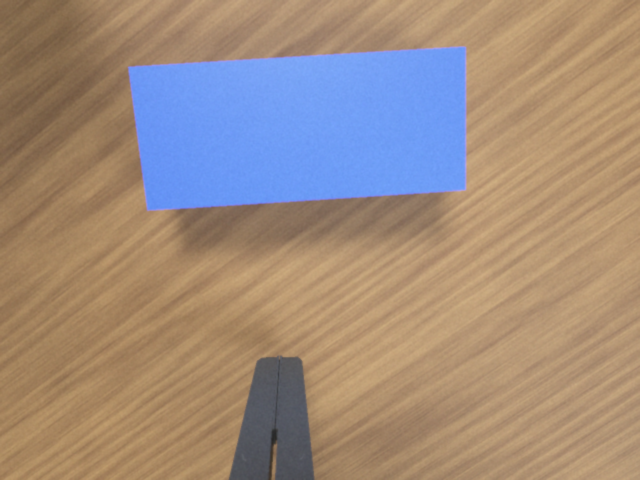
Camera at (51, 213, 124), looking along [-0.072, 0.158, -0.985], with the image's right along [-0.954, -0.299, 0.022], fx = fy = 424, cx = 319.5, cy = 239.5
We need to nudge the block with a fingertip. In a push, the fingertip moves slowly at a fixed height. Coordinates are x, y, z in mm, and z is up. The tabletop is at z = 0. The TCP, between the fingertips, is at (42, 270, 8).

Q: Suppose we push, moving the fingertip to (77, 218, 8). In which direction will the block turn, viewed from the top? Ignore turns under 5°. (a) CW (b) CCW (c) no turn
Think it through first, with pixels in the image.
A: The push goes from (280, 363) to (211, 156).
In the image, it goes mostly up.
The center of mass is at (303, 133).
The push's line passes left of the center of mass.
Pushing up, left of the center of mass, turns it clockwise.
Answer: a

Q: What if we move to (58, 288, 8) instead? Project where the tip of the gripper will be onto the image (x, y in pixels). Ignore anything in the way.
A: (211, 404)

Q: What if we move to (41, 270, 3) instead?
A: (285, 356)
